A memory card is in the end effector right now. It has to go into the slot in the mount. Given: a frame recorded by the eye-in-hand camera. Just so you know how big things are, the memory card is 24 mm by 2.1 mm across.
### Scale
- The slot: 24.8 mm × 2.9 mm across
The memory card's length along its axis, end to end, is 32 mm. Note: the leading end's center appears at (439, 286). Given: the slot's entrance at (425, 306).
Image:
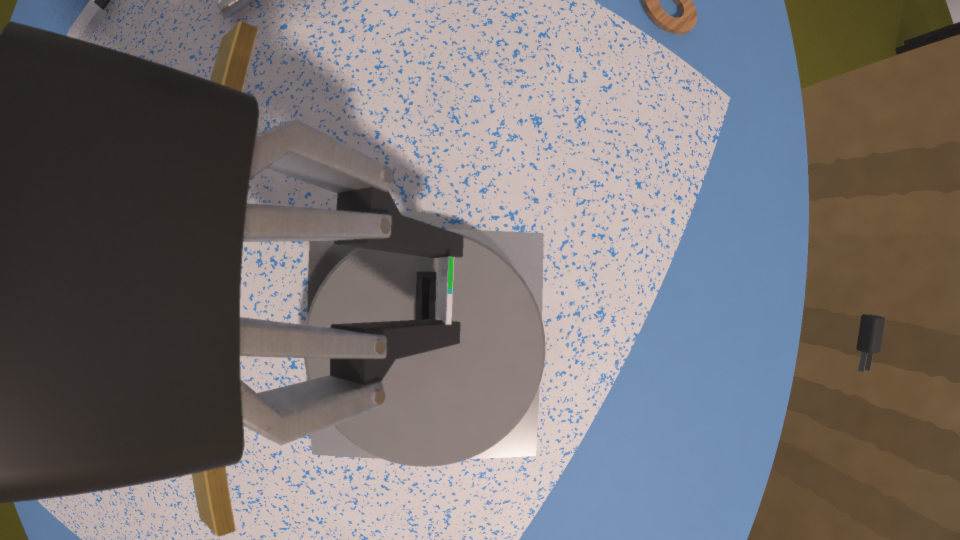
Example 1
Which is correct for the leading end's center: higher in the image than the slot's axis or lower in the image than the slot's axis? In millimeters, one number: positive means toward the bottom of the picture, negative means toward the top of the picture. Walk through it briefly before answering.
Leading end at (439, 286), slot at (425, 306)
Gap along the axis ≈ 7.2 mm
Pushed straight in, it lands at (439, 286)
Its miss has a component of 19.8 px toward the top of the picture
Scale that way ≈ 2.25 px/mm
Offset = 19.8 / 2.25 = 8.8 mm
=> -8.8
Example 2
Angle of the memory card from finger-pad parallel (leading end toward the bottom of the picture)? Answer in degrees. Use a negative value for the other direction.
-3
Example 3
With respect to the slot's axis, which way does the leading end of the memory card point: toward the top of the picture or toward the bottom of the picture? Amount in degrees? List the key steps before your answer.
Leading end at (439, 286)
30 mm back along its center line: (449, 290)
If it were straight, that would be at (443, 286)
The difference has a component of 4.4 px toward the bottom of the picture
At about 2.81 px/mm, that's 4.4 / 2.81 = 1.6 mm
Its tail end leans asin(1.6 / 30) = 3° that way, so its leading end points toward the top of the picture
=> Up, 3°
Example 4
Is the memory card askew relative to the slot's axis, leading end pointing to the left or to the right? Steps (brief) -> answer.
Leading end at (439, 286)
30 mm back along its center line: (449, 290)
If it were straight, that would be at (443, 286)
The difference has a component of 5.4 px to the right
At about 2.8 px/mm, that's 5.4 / 2.8 = 1.9 mm
Its tail end leans asin(1.9 / 30) = 4° that way, so its leading end points to the left
=> Left
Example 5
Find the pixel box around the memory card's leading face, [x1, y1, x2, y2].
[436, 258, 443, 314]
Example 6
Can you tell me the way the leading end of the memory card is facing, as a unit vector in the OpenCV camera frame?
[-0.20, -0.01, 0.98]
